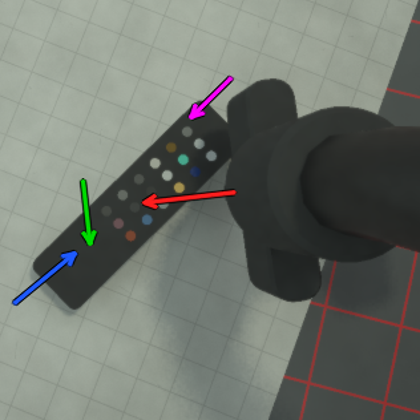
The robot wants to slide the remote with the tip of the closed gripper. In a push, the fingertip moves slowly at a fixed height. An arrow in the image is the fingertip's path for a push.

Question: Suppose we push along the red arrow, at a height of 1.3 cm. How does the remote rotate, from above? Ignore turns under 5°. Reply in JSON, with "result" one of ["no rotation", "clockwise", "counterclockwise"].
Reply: {"result": "counterclockwise"}
